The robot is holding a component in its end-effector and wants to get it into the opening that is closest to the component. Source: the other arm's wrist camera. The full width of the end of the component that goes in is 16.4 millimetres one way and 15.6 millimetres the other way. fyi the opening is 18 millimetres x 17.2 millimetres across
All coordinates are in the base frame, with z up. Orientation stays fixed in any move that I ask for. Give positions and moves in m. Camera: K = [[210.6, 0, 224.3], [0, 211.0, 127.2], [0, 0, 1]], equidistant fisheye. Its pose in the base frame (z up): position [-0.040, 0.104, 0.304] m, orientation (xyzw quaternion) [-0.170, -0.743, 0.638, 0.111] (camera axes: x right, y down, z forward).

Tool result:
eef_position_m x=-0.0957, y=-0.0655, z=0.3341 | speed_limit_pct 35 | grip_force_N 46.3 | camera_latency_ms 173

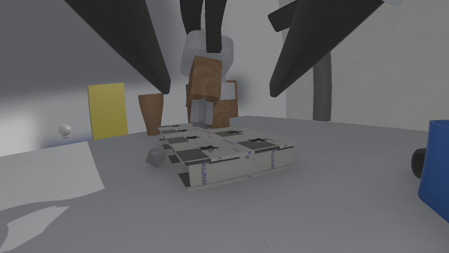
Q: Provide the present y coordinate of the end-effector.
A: -0.0655 m
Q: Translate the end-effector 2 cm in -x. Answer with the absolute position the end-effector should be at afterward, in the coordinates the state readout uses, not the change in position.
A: x=-0.1157, y=-0.0655, z=0.3341
